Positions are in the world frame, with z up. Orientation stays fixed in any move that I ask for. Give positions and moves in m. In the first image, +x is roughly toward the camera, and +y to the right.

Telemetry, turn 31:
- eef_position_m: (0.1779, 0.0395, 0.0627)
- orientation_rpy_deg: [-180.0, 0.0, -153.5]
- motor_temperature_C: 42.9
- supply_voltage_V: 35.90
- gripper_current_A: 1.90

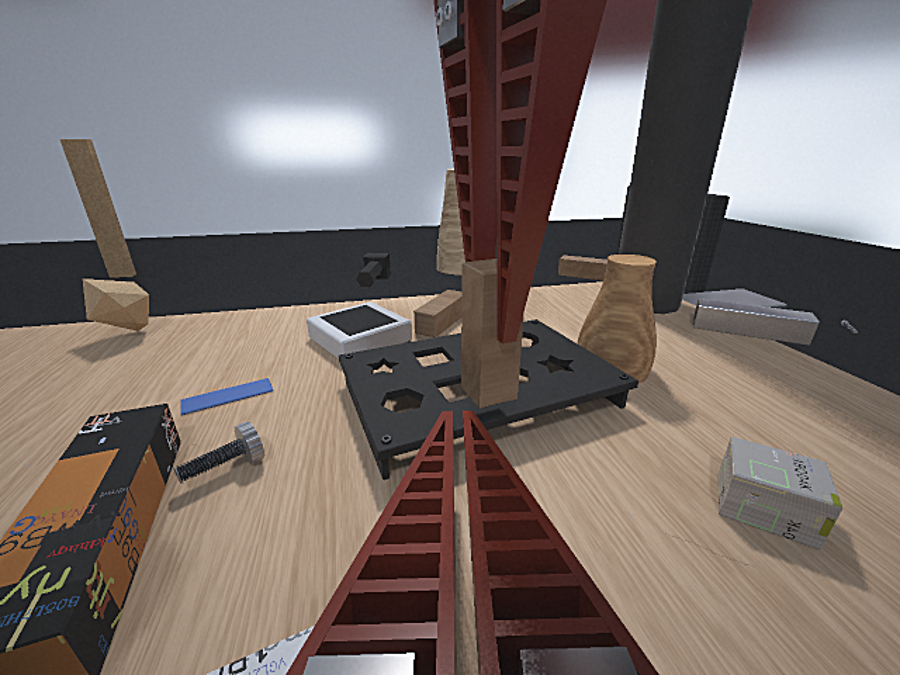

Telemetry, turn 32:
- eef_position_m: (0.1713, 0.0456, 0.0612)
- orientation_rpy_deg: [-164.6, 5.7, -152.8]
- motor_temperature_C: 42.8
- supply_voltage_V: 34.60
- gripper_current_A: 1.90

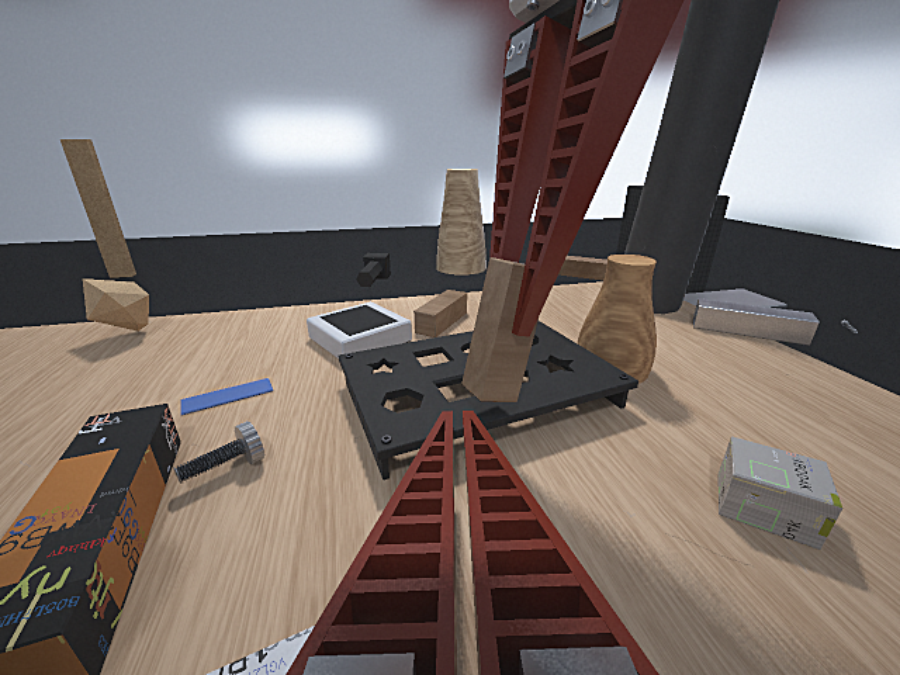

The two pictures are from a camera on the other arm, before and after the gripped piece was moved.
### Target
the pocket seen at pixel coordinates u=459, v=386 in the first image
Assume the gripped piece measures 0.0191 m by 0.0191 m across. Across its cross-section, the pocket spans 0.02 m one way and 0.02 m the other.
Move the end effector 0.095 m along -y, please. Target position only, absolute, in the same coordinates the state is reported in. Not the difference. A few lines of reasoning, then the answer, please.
Now at (0.1713, 0.0456, 0.0612)
Move by (0.0000, -0.0950, 0.0000)
x: 0.1713 + 0.0000 = 0.1713
y: 0.0456 - 0.0950 = -0.0494
z: 0.0612 + 0.0000 = 0.0612
Answer: (0.1713, -0.0494, 0.0612)
